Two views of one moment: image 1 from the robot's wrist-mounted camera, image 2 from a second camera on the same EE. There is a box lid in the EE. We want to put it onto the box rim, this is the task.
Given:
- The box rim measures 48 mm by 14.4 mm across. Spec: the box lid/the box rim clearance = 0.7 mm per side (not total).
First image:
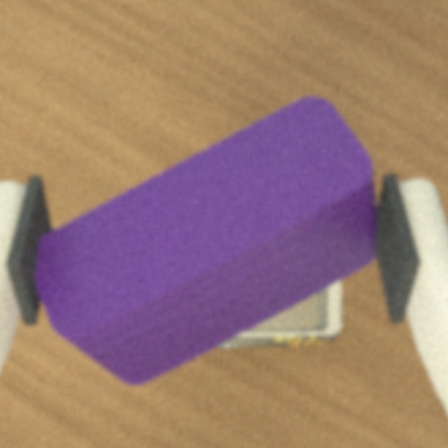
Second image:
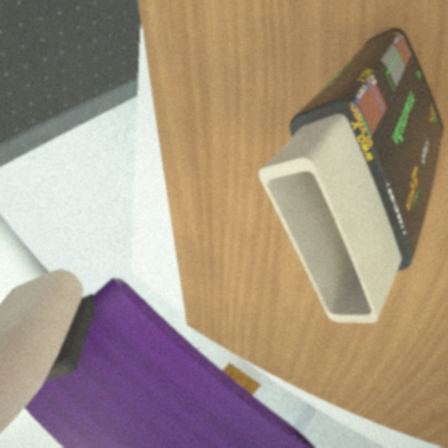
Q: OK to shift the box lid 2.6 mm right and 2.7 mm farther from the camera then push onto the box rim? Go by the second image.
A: No. That move goes the wrong way. Tilt the box lid's rear end 5° right and 23° closer to the camera, pivoting on its leading end. Turn it 27° clockwise, as seen from its rear end. Move the box lid 2.6 mm right and 2.7 mm closer to the camera. Then push it straight on.
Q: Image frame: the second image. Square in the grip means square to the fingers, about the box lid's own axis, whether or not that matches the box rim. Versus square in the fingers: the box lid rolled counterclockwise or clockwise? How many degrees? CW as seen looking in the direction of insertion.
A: counterclockwise, 24°
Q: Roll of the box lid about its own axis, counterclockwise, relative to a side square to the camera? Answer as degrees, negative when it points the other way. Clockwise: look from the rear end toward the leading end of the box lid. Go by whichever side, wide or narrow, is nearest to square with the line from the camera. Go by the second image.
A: -15
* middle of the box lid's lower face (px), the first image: (235, 283)
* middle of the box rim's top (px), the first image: (235, 305)
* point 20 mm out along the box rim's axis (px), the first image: (235, 304)
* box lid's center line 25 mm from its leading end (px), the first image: (198, 220)
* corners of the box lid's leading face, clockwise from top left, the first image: (90, 307), (337, 176), (389, 253), (124, 394)
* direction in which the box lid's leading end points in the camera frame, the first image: [0.26, 0.50, 0.82]
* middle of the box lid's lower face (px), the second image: (219, 372)
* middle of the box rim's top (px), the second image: (323, 253)
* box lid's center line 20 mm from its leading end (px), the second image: (140, 441)
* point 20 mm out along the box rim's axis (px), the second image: (280, 317)
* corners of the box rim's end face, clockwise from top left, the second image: (255, 170), (309, 155), (379, 322), (330, 321)
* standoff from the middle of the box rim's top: 35.4 mm
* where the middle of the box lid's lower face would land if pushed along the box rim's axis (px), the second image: (310, 254)
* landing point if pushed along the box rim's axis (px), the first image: (235, 288)
